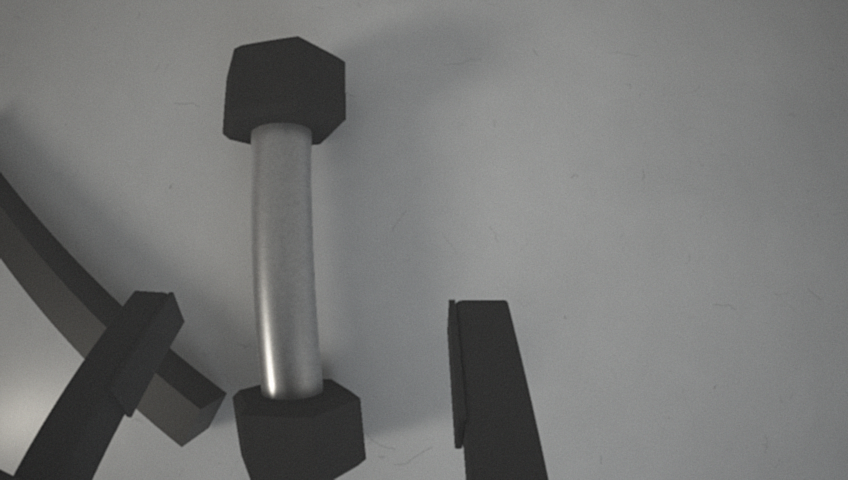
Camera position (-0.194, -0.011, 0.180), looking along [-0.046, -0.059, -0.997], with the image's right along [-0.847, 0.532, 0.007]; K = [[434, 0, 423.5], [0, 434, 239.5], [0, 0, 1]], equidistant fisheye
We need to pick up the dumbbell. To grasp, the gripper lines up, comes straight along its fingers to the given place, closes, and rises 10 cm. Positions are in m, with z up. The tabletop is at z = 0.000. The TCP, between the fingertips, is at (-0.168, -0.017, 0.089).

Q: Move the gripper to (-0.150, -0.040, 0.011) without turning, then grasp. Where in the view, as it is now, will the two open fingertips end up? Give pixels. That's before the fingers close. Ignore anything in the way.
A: (220, 265) and (364, 268)

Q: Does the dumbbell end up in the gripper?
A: Yes

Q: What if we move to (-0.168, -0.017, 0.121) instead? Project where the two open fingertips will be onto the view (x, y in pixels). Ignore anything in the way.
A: (92, 317) and (461, 337)

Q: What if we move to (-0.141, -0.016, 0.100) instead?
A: (88, 365) and (335, 395)

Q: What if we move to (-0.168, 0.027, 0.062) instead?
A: (305, 427) and (520, 429)

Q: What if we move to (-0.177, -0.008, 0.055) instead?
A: (273, 307) and (481, 310)

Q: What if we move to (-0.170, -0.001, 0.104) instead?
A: (187, 372) and (507, 385)

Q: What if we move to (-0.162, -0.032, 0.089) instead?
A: (137, 265) and (385, 270)

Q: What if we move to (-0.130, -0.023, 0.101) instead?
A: (50, 358) and (264, 391)
